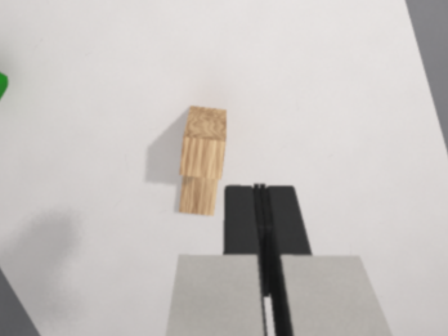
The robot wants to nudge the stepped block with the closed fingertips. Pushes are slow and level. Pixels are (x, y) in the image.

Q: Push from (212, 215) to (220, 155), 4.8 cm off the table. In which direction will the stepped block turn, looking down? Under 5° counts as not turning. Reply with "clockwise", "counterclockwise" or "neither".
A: counterclockwise
